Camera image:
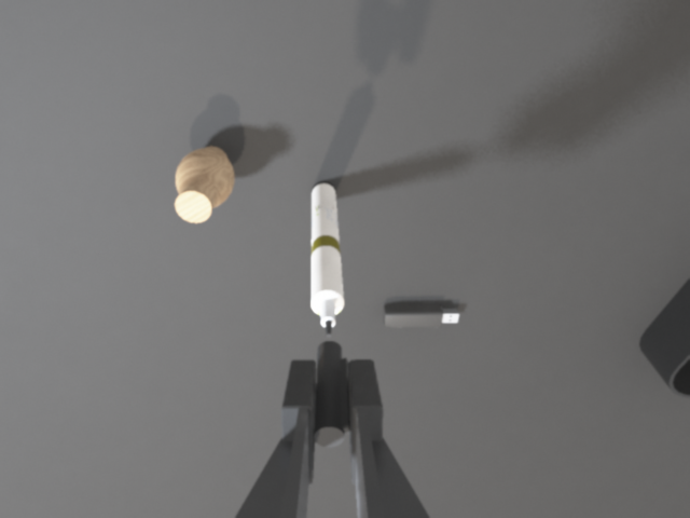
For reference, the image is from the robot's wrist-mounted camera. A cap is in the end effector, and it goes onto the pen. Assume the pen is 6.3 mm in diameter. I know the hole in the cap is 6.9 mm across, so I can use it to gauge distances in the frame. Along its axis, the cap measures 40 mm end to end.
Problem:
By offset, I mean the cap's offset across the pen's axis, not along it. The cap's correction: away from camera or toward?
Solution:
Away from the camera.
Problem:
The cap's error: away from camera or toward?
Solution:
Toward the camera.
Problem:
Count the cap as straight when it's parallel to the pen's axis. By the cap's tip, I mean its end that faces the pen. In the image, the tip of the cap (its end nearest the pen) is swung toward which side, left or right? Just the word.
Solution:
right
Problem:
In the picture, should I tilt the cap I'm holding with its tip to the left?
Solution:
Yes
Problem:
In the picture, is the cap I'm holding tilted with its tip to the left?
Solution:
No
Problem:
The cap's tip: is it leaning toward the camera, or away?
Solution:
away
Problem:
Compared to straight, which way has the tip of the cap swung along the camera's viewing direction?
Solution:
Away from the camera
